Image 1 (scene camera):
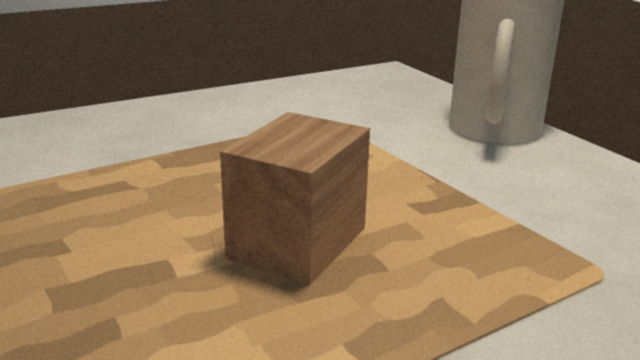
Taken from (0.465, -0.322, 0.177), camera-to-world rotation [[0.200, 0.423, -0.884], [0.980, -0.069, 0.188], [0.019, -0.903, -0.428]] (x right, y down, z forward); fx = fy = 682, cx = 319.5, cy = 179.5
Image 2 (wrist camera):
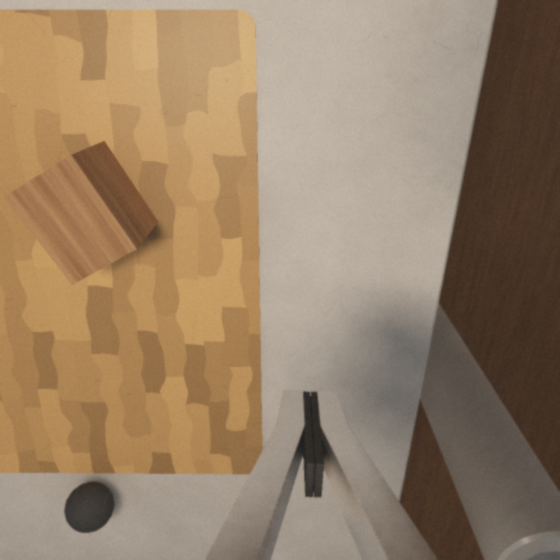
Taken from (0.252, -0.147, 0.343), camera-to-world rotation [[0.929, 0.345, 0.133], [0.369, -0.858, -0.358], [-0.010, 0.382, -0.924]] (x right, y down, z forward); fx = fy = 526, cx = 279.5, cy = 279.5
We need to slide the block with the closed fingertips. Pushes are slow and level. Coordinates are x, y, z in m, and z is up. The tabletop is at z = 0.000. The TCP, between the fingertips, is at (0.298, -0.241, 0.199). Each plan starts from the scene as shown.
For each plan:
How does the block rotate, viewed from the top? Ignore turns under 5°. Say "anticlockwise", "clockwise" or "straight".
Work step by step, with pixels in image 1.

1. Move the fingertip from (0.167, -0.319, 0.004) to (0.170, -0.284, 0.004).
Center of mass: (298, 192)
Path: (198, 240) to (268, 237)
Looking along the push, its line passes 0.001 m right of the center of mass.
The fingertip meets that side 35° from head-on, so it slides along it, and the force ends up right of the center of mass.
That turns it counterclockwise.
Answer: anticlockwise

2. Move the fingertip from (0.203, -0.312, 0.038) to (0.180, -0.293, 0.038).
Center of mass: (298, 192)
Path: (215, 212) to (252, 186)
Looking along the push, its line passes 0.012 m left of the center of mass.
Pushing on the left turns it clockwise.
Answer: clockwise

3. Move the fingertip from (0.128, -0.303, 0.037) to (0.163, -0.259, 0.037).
Center of mass: (298, 192)
Path: (222, 148) to (315, 170)
Looking along the push, its line passes 0.012 m left of the center of mass.
Pushing on the left turns it clockwise.
Answer: clockwise

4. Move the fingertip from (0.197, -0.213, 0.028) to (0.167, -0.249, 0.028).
Center of mass: (298, 192)
Path: (426, 210) to (336, 188)
Looking along the push, its line passes 0.015 m right of the center of mass.
Pushing on the right turns it counterclockwise.
Answer: anticlockwise

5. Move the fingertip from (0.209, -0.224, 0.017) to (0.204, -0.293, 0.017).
Center of mass: (298, 192)
Path: (410, 244) to (258, 252)
Looking along the push, its line passes 0.035 m left of the center of mass.
Pushing on the left turns it clockwise.
Answer: clockwise

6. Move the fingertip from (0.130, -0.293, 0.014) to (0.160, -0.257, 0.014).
Center of mass: (298, 192)
Path: (243, 187) to (319, 206)
Looking along the push, its line passes 0.016 m left of the center of mass.
Pushing on the left turns it clockwise.
Answer: clockwise

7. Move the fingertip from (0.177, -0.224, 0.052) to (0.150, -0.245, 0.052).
Center of mass: (298, 192)
Path: (394, 147) to (339, 129)
Looking along the push, its line passes 0.031 m right of the center of mass.
Pushing on the right turns it counterclockwise.
Answer: anticlockwise

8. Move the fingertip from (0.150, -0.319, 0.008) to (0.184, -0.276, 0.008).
Center of mass: (298, 192)
Path: (196, 217) to (289, 244)
Looking along the push, its line passes 0.015 m right of the center of mass.
Pushing on the right turns it counterclockwise.
Answer: anticlockwise
